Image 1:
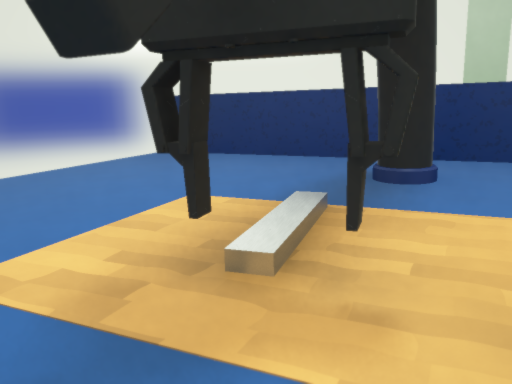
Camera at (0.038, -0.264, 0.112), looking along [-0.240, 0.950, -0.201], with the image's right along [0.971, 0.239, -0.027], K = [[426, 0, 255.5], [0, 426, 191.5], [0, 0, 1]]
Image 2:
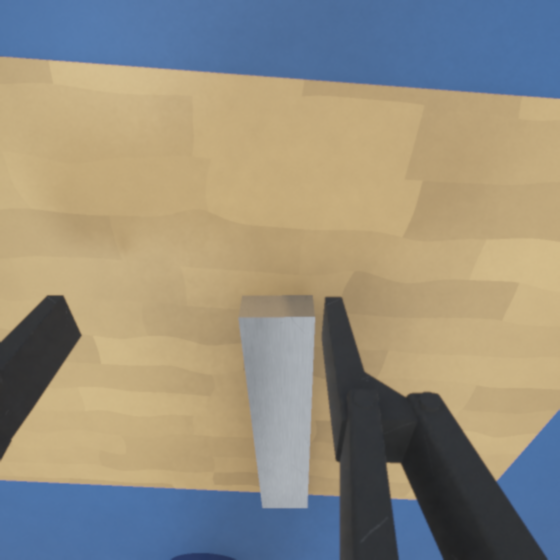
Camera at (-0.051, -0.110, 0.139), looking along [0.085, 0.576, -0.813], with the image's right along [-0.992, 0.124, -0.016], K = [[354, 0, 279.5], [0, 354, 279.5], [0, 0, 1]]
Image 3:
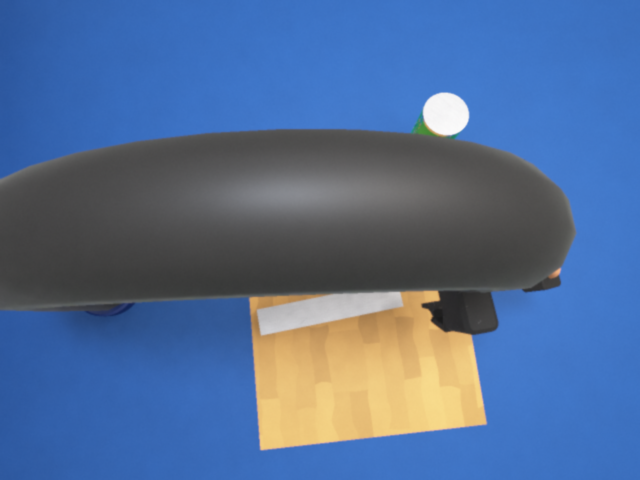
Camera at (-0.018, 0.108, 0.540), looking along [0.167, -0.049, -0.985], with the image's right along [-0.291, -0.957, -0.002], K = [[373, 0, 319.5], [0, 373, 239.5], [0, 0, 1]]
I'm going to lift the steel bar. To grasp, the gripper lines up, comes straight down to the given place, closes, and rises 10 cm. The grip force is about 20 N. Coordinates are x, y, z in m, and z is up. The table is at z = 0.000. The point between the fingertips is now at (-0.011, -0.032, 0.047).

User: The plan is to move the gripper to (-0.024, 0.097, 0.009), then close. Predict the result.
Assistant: It's held firmly, and lifts cleanly.
